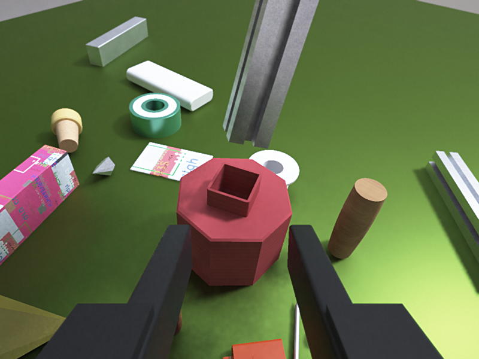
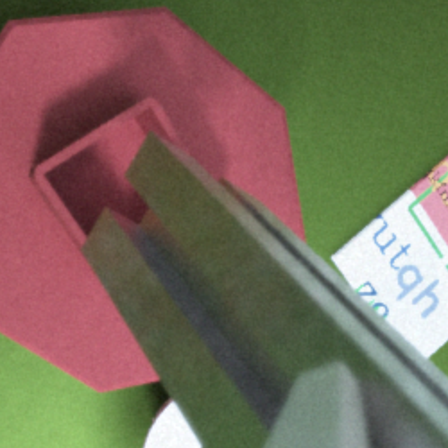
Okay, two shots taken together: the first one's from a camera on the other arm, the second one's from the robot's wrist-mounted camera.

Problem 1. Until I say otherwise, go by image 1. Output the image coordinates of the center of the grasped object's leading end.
(244, 136)
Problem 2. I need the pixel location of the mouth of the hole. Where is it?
(235, 181)
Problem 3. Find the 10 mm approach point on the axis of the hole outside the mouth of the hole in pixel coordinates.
(236, 168)
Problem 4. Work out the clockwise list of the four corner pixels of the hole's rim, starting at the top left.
(224, 163), (259, 174), (247, 200), (209, 188)
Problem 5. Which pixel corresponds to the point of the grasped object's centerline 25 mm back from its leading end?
(259, 88)
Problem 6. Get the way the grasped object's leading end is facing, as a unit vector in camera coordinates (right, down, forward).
[-0.26, 0.85, 0.46]
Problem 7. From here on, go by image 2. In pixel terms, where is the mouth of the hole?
(135, 198)
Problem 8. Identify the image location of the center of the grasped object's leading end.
(172, 224)
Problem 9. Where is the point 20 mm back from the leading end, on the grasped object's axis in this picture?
(214, 275)
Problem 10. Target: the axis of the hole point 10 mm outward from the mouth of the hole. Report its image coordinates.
(145, 198)
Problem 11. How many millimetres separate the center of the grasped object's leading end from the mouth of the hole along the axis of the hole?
29 mm
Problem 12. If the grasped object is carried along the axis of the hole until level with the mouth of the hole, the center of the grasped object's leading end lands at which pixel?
(140, 220)
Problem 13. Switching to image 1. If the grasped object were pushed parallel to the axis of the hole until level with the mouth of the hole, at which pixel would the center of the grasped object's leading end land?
(239, 177)
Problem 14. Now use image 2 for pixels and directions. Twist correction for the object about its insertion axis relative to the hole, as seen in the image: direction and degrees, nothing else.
clockwise 28°
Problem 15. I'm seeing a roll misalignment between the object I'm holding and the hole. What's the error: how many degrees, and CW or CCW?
28° CCW
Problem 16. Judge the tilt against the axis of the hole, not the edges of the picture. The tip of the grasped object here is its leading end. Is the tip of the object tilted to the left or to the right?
The tip is tilted to the left.
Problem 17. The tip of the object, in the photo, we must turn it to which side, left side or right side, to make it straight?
right
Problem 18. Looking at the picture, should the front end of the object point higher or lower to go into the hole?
lower
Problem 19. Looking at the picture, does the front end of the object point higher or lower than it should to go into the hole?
higher
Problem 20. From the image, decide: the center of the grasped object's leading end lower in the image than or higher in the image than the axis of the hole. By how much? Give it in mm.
4 mm lower
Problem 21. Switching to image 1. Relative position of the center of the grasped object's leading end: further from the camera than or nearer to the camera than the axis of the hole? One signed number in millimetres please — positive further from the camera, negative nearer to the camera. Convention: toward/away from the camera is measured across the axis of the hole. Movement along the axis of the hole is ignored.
+3
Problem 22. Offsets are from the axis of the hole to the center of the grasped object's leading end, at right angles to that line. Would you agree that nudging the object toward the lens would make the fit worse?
No
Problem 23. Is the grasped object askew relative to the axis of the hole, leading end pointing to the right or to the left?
left
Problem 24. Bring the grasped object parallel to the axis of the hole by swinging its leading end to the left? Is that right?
no
